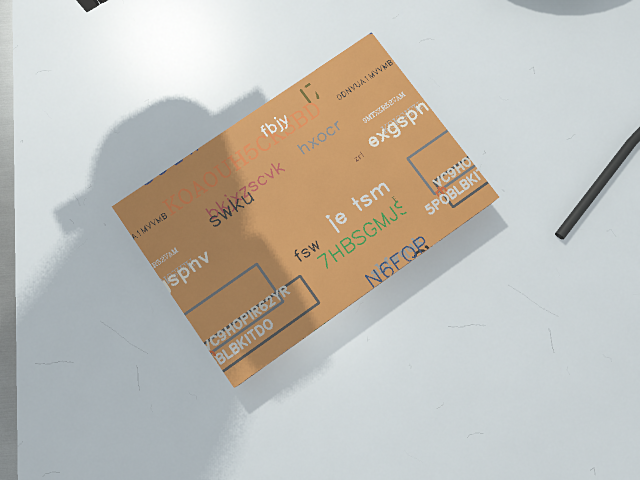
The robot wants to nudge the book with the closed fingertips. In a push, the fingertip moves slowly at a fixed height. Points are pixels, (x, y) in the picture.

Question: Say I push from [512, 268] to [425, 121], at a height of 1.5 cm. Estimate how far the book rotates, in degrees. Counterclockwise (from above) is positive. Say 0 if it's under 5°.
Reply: 29
